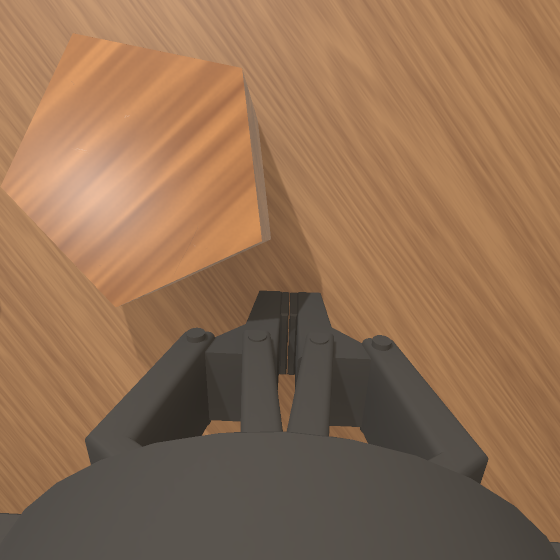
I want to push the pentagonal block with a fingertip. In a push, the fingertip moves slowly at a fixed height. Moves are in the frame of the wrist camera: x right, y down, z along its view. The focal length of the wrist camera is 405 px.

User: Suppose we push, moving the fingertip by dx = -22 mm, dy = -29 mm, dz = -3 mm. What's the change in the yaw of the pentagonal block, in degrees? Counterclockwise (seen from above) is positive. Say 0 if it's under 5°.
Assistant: 0
